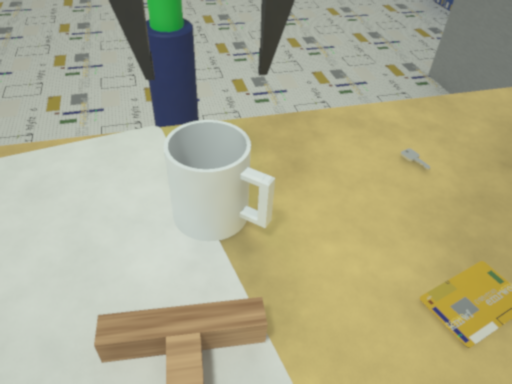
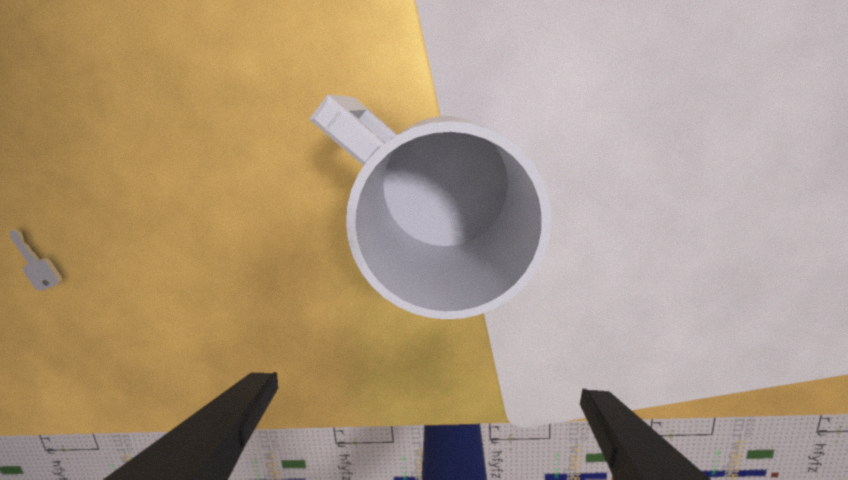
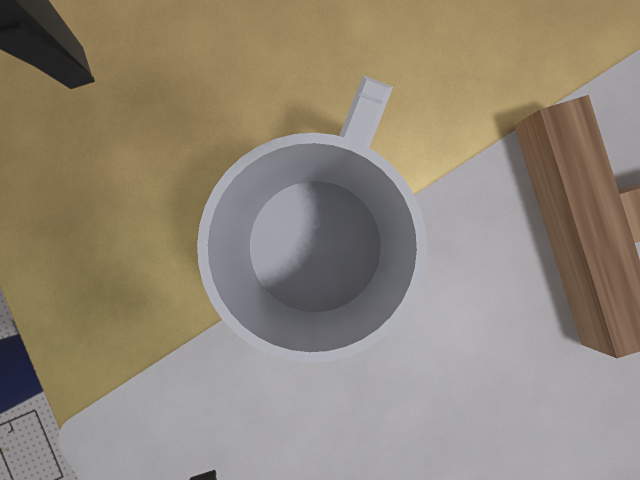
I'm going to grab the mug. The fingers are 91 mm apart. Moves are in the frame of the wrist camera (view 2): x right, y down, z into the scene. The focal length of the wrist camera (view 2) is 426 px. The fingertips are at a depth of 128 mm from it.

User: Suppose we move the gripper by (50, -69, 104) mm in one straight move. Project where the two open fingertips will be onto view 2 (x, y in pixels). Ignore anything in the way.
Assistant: (435, 192) and (602, 199)

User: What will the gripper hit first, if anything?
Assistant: The mug

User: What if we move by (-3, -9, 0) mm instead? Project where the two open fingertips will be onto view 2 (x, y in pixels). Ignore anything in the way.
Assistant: (267, 351) and (569, 367)

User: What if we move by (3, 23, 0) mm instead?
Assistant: (286, 455) and (589, 472)

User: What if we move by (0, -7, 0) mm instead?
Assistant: (278, 357) and (580, 373)

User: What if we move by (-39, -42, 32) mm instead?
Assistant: (204, 240) and (444, 251)

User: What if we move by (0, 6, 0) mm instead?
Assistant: (278, 399) and (580, 416)

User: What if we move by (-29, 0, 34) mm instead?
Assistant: (231, 350) and (469, 362)
